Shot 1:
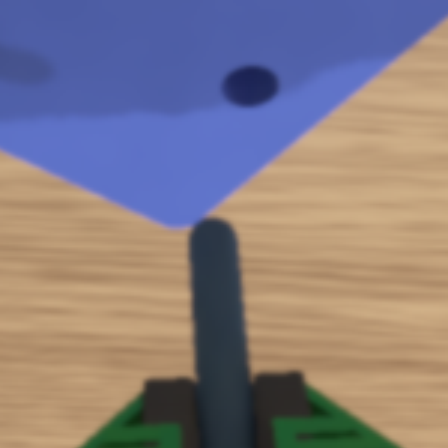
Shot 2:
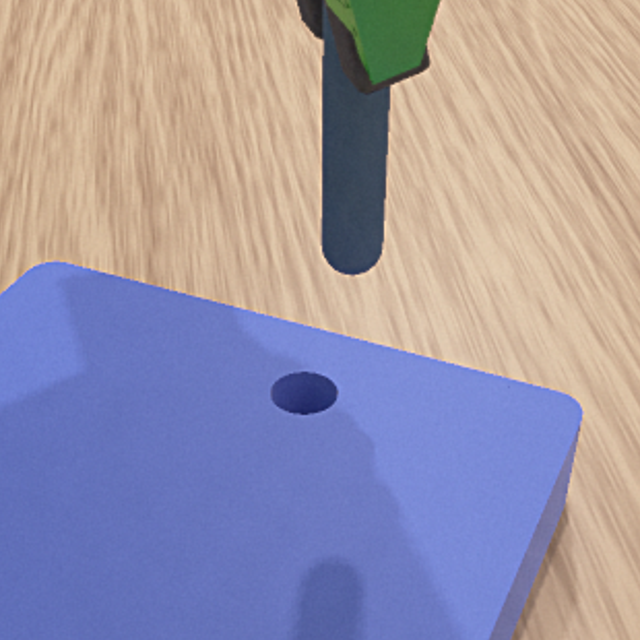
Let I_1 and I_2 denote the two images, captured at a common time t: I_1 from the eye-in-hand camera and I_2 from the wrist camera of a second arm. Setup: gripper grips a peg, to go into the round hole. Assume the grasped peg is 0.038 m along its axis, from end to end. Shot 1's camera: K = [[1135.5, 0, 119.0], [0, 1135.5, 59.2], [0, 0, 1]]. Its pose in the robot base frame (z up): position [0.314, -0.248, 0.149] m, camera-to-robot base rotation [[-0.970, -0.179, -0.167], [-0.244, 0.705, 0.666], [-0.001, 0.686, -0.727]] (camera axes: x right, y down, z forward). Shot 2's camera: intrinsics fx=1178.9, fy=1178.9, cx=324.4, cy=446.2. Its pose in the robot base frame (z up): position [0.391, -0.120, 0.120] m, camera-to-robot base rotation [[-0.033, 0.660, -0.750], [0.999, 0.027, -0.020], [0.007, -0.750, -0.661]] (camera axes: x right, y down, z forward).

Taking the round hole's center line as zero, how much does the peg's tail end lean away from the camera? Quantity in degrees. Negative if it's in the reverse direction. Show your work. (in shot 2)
Tip at [351, 269]
20 mm back along its center line: [355, 117]
If it were straight, that would be at [355, 117]
The difference has a component of 0.0 px further from the camera
At about 4.05 px/mm, that's 0.0 / 4.05 = 0.0 mm
Its tail end leans asin(0.0 / 20) = 0° that way
So: 0
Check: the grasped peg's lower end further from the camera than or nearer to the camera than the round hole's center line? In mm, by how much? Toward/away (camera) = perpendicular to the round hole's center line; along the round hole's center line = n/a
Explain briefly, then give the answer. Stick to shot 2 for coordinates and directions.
Shot 2: tip at [351, 269], round hole at [304, 392]
Shot 1: tip at [211, 222], round hole at [250, 86]
Let g be the gap along the axis, d the offset away from shot 2's camera, and s the offset to the right in shot 2
s ≈ 6.0 mm
In shot 2 it looks 15.0 mm out along the axis: 0.78 g + 0.63 d - 0.01 s = 15.0
In shot 1 it looks -8.1 mm across the axis (right is positive): 0.93 d - 0.37 s = -8.1
Solving: g = 24.4 mm, d = -6.3 mm
So: 6.3 mm nearer
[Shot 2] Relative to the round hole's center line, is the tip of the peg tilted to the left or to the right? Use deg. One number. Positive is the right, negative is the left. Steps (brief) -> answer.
Tip at [351, 269]
20 mm back along its center line: [355, 117]
If it were straight, that would be at [355, 117]
The difference has a component of 0.0 px to the left
At about 8.97 px/mm, that's 0.0 / 8.97 = 0.0 mm
Its tail end leans asin(0.0 / 20) = 0° that way
So: 0
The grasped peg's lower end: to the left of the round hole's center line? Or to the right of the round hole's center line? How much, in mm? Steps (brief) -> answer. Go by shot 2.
Tip at [351, 269], round hole at [304, 392]
Gap along the axis ≈ 24.4 mm
Pushed straight in, it lands at [347, 422]
Its miss has a component of 43.7 px to the right
Scale that way ≈ 7.23 px/mm
Offset = 43.7 / 7.23 = 6.0 mm
So: 6.0 mm right
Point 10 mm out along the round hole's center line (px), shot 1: [255, 131]
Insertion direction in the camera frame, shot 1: [0.00, -0.69, 0.73]
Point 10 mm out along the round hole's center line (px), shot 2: [303, 334]
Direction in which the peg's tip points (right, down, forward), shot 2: [-0.01, 0.75, 0.66]
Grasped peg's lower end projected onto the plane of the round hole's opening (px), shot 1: [203, 106]
